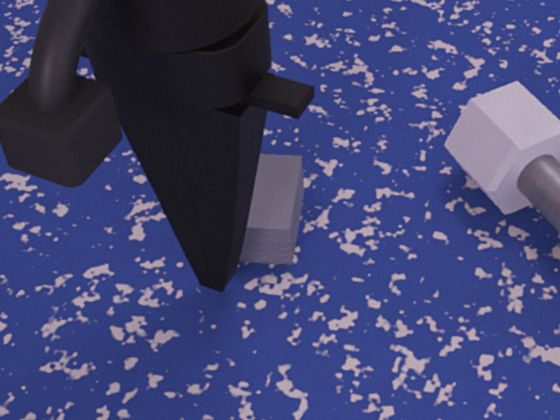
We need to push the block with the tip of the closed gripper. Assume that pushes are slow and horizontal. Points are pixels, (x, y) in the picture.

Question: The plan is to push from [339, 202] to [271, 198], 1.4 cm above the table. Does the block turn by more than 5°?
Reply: Yes.
